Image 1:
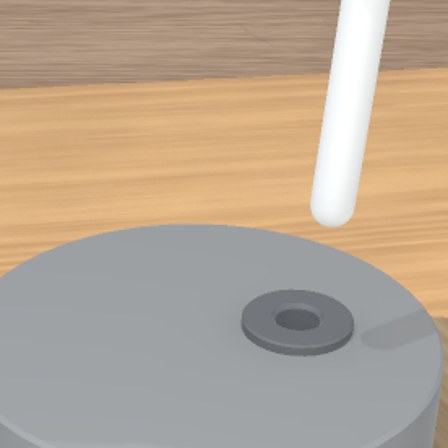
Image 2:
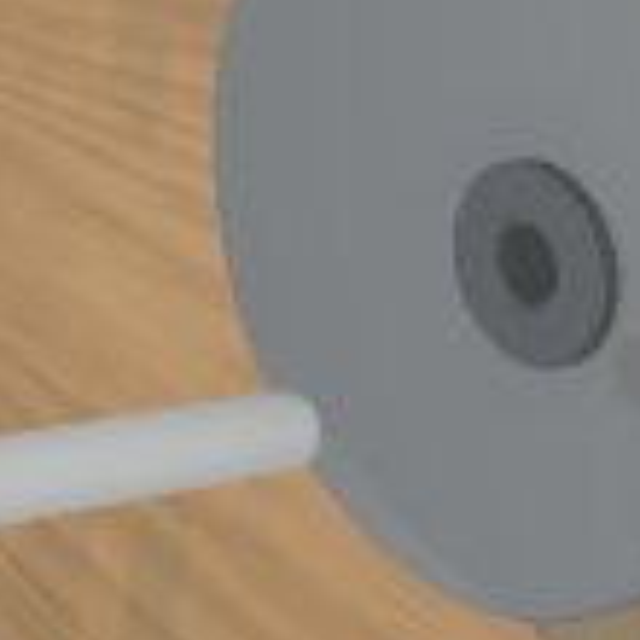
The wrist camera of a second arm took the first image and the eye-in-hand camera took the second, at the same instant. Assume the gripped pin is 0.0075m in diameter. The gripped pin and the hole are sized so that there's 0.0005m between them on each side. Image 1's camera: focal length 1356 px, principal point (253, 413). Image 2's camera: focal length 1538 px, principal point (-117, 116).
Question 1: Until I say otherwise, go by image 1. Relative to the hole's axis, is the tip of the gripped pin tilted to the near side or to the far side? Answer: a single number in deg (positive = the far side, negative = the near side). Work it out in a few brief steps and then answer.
If it were straight, the gripped pin would be seen about 63° from end-on
It's seen about 70° from end-on
Its rear end leans 70 - 63 = 7° to the far side, so its tip points to the near side
Answer: -7

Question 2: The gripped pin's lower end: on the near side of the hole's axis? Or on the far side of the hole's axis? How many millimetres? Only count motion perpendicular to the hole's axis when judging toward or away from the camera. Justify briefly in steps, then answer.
Image 1: tip at (329, 225), hole at (297, 316)
Image 2: tip at (310, 425), hole at (520, 265)
Let g be the gap along the axis, d the offset away from image 1's camera, and s the offset to the right in image 1
s ≈ 4.3 mm
In image 1 it looks 15.5 mm out along the axis: 0.86 g + 0.51 d = 15.5
In image 2 it looks 21.6 mm out along the axis: 0.77 g - 0.41 d - 0.49 s = 21.6
Solving: g = 24.7 mm, d = -11.3 mm
Answer: 11.3 mm to the near side

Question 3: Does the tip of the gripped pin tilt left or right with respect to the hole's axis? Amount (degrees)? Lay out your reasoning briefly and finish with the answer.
Tip at (329, 225)
30 mm back along its center line: (358, 46)
If it were straight, that would be at (343, 50)
The difference has a component of 14.5 px right
At about 6.41 px/mm, that's 14.5 / 6.41 = 2.3 mm
Its rear end leans asin(2.3 / 30) = 4° that way, so its tip points left
Answer: 4° left
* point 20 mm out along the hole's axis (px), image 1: (304, 218)
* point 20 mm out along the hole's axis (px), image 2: (351, 294)
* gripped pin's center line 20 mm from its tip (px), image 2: (137, 456)
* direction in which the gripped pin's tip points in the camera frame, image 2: [0.90, -0.05, 0.43]
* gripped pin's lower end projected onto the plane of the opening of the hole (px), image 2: (519, 383)
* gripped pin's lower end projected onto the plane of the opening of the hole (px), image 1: (318, 351)

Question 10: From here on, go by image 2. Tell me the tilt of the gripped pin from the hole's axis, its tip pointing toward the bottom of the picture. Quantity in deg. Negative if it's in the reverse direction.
1
